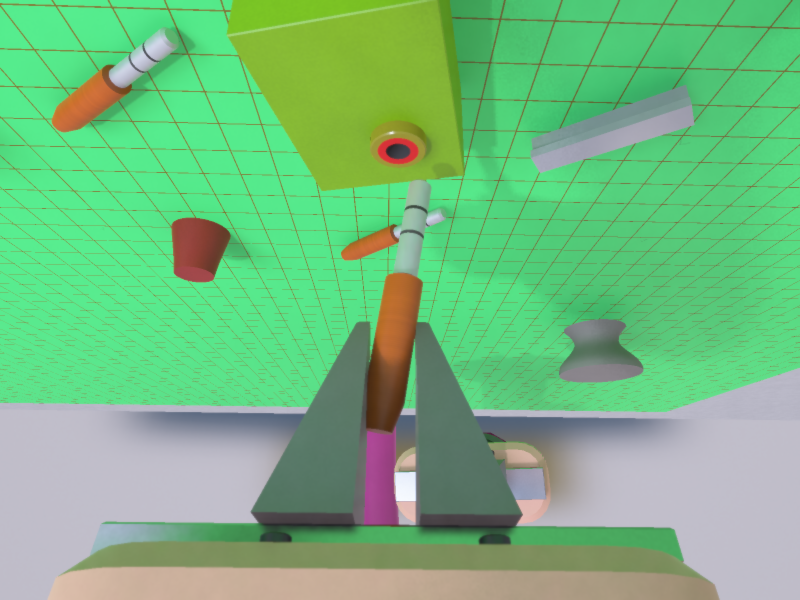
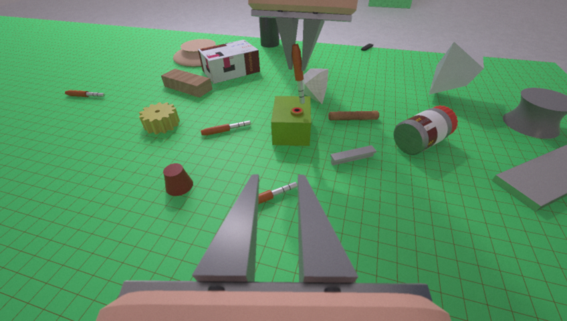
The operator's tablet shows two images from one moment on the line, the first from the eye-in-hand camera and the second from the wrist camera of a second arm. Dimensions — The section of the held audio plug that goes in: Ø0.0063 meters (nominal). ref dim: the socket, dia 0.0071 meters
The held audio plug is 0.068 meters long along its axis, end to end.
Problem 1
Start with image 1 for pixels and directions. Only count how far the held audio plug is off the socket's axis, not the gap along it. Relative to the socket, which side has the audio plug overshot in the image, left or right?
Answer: Right
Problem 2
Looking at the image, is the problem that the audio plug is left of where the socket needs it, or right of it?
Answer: It's right of it.
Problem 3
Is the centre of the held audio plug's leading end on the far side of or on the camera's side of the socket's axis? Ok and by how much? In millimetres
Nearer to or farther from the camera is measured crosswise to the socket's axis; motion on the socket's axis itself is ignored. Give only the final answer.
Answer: far side, 0.3 mm
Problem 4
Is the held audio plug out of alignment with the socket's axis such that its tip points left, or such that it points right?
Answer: right
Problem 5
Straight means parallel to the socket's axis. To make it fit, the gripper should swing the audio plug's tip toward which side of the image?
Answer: Left
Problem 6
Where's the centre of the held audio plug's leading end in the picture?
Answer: [420, 184]
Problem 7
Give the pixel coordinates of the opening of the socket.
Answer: [398, 151]
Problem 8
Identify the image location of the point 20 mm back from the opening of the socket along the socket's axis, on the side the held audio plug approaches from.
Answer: [397, 212]
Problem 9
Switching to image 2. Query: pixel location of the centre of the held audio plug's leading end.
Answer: [302, 103]
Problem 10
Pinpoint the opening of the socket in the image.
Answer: [297, 110]
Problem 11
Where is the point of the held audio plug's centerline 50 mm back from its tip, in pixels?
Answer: [297, 61]
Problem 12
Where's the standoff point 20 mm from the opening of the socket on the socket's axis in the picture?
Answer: [297, 95]
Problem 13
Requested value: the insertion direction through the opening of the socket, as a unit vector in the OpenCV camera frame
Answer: [0.02, 0.74, 0.68]
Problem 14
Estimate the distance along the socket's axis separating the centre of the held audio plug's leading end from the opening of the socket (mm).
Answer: 10.8 mm
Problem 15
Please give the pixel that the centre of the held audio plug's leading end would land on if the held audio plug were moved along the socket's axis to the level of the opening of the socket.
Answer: [302, 110]
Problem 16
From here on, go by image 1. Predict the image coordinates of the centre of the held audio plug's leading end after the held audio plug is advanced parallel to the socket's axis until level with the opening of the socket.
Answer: [420, 152]
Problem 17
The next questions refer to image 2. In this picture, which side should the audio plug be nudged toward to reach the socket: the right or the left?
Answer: It should be nudged toward the left.
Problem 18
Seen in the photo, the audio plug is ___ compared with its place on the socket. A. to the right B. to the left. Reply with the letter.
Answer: A
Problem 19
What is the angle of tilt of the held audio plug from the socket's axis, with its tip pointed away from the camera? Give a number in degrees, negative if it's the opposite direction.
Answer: -2
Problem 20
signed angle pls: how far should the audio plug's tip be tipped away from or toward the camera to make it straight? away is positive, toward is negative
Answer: +2°
